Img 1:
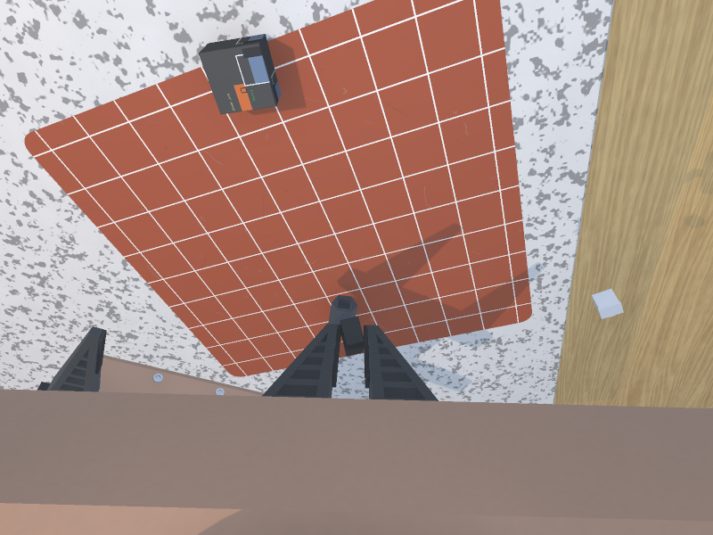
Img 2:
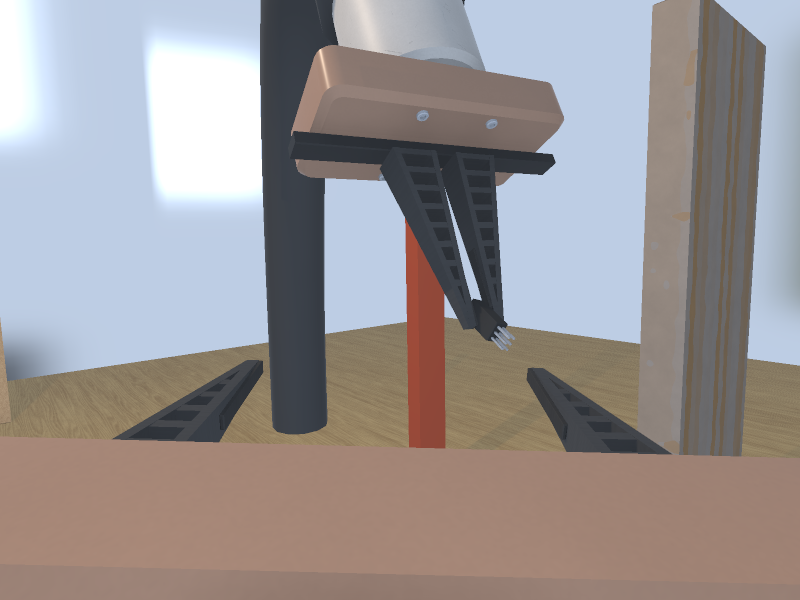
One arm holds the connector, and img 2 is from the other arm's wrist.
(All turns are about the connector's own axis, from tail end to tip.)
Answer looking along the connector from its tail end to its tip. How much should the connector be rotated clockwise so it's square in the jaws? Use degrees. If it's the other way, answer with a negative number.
16
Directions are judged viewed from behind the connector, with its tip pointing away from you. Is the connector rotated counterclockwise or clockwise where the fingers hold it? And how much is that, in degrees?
counterclockwise, 16 degrees
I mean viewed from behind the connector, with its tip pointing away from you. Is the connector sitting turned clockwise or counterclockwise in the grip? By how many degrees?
counterclockwise, 16 degrees
